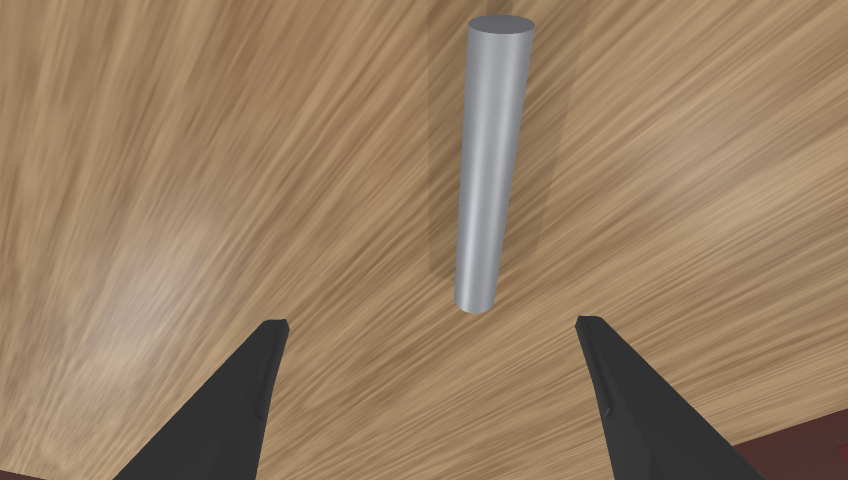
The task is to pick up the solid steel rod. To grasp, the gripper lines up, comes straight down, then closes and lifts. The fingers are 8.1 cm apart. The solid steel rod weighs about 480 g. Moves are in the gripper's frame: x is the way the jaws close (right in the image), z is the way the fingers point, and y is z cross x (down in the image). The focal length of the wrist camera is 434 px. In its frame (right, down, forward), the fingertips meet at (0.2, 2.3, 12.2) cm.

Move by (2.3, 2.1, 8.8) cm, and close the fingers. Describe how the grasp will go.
It's held firmly, and lifts cleanly.
